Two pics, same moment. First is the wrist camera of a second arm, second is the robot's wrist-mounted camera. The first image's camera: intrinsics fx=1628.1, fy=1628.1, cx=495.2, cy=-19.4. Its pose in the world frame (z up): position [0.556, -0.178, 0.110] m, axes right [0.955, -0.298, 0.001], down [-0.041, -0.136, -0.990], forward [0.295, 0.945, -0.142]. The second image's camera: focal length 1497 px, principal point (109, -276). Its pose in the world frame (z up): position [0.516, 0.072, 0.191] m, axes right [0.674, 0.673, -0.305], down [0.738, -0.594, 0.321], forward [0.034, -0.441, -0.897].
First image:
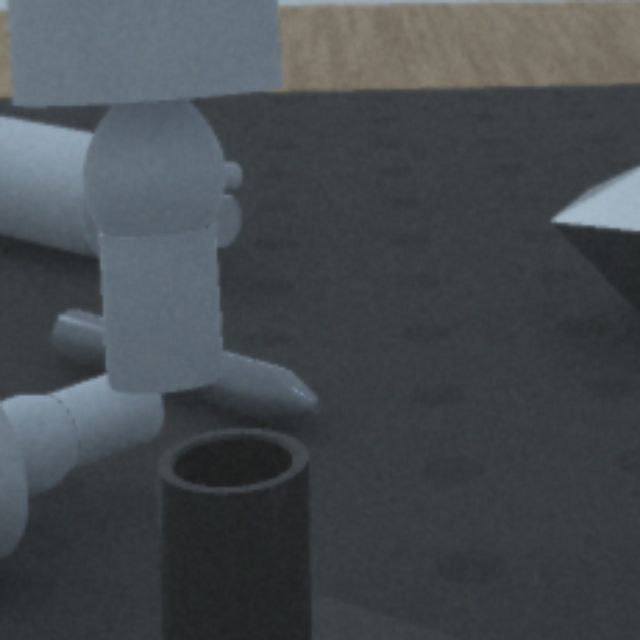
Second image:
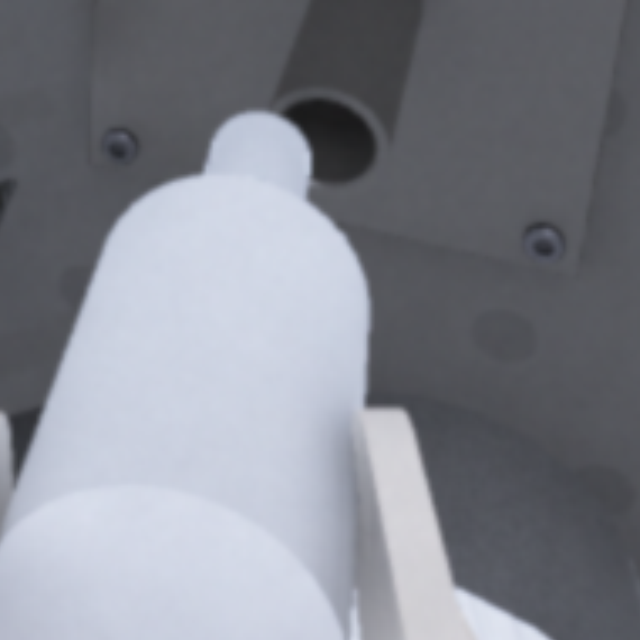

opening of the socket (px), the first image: (233, 459)
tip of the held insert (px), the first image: (166, 380)
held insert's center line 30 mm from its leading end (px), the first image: (149, 77)
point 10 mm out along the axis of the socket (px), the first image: (231, 365)
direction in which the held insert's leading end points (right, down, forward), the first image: [0.06, 1.00, -0.01]
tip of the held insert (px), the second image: (260, 156)
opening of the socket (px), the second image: (324, 143)
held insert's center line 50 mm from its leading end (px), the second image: (199, 452)
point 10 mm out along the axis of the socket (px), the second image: (309, 193)
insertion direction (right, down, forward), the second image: [0.30, -0.32, 0.90]
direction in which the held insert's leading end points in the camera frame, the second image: [0.20, -0.21, 0.96]
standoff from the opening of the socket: 10 mm
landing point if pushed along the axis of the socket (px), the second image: (278, 109)
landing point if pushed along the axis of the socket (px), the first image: (168, 474)

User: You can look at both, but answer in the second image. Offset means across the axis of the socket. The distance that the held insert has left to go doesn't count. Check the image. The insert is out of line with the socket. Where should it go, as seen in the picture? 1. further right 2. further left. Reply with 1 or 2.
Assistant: 1

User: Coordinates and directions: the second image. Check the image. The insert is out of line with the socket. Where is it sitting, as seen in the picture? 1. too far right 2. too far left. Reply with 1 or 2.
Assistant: 2

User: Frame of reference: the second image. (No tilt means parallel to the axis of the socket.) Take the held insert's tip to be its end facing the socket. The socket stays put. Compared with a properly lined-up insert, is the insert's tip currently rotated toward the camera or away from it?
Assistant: The tip is rotated 8° away from the camera.

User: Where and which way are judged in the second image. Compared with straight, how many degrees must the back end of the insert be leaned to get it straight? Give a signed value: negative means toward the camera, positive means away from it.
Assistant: +8°

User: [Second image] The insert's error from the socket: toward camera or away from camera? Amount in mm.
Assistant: Toward camera, 2 mm.

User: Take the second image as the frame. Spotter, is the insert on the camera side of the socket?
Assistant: Yes
